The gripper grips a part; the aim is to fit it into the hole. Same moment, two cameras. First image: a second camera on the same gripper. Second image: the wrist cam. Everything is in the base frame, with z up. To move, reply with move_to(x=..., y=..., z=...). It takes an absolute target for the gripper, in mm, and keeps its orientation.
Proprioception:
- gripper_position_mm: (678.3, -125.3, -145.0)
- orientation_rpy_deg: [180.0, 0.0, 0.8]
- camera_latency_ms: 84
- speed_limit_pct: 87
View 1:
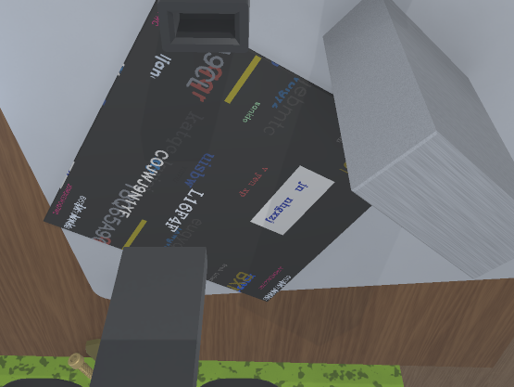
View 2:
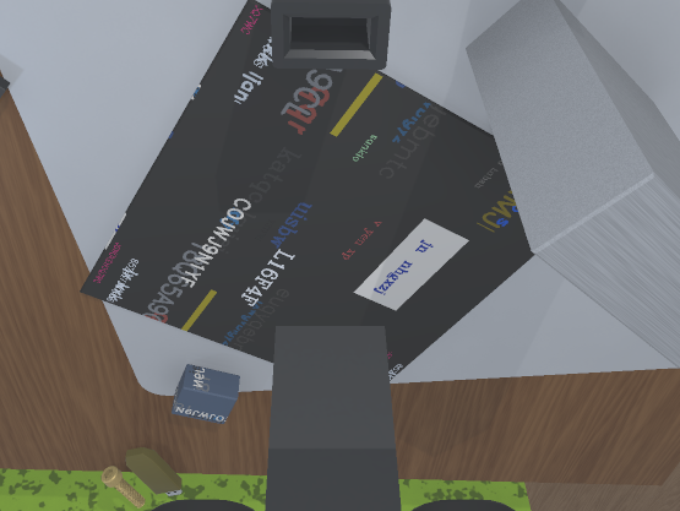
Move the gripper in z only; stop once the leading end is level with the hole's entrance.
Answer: move_to(x=678.3, y=-125.3, z=-223.2)
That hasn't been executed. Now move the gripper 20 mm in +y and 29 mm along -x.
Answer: move_to(x=649.3, y=-105.3, z=-145.0)
